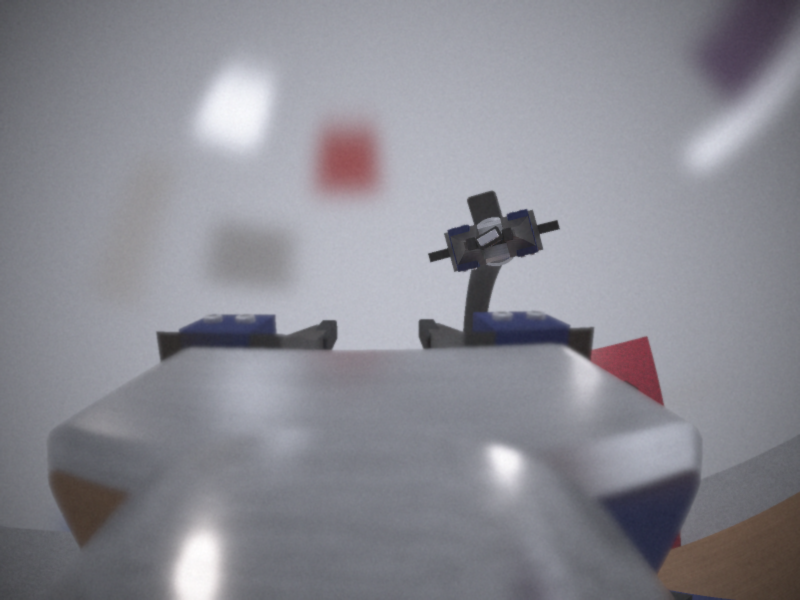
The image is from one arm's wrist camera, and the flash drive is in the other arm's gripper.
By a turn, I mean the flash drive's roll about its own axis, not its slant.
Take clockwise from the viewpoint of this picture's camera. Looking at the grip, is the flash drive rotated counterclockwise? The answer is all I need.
yes
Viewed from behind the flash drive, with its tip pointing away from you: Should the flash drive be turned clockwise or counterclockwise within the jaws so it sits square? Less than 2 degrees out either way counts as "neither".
counterclockwise
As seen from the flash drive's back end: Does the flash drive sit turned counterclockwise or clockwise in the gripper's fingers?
clockwise
